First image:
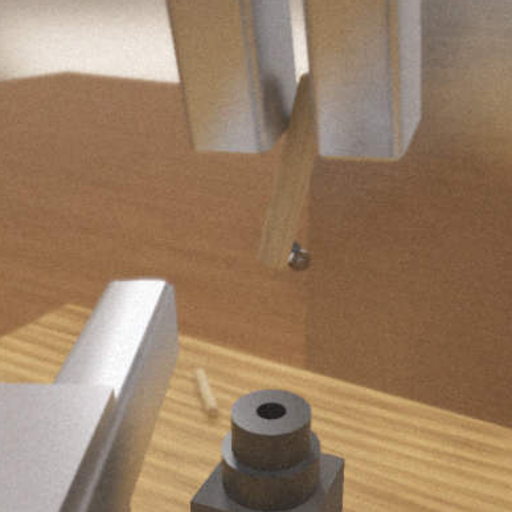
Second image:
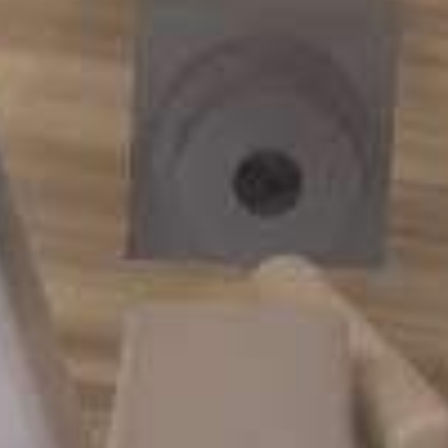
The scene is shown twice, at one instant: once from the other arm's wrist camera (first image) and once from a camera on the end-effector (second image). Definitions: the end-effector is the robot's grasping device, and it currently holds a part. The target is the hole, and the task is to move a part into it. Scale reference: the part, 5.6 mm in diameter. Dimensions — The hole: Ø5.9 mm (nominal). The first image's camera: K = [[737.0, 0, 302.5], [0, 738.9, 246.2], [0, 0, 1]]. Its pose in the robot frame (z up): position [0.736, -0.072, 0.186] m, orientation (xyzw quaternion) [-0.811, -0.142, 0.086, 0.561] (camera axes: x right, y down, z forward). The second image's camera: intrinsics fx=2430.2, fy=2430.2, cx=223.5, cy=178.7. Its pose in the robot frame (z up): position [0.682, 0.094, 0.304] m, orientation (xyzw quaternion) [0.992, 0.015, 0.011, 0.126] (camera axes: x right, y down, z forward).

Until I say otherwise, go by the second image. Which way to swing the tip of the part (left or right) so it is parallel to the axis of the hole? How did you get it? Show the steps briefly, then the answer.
Tip at (281, 289)
30 mm back along its center line: (410, 430)
If it were straight, that would be at (302, 435)
The difference has a component of 109.3 px right
At about 16.44 px/mm, that's 109.3 / 16.44 = 6.6 mm
Its tail end leans asin(6.6 / 30) = 13° that way, so its tip points left
Answer: Right
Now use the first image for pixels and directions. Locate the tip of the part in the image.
(271, 264)
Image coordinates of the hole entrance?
(271, 410)
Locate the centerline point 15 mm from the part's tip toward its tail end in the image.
(290, 187)
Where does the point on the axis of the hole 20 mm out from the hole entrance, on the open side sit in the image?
(271, 318)
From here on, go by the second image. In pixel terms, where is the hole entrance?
(268, 183)
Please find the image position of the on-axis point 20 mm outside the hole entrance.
(277, 249)
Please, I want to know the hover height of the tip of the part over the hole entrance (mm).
30.7
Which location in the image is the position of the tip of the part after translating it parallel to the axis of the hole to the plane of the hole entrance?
(266, 182)
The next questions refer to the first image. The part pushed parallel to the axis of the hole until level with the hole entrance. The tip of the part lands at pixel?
(270, 410)
